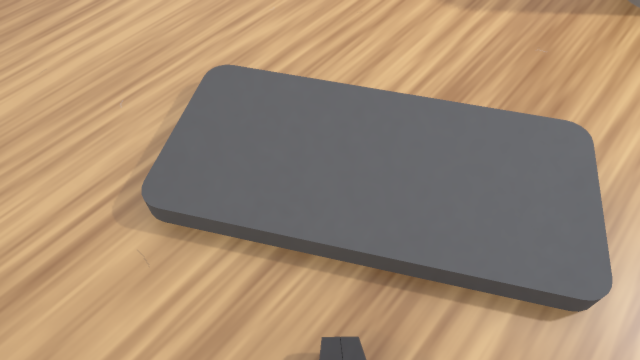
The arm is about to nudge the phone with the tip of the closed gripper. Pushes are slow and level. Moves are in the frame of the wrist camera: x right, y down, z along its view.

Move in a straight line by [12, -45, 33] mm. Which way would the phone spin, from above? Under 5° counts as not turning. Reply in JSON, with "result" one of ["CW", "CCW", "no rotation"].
{"result": "no rotation"}

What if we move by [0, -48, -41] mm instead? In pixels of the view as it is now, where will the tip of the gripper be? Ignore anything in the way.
[348, 191]

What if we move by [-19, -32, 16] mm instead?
[281, 234]

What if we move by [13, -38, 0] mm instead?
[383, 220]

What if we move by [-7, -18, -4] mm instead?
[316, 287]
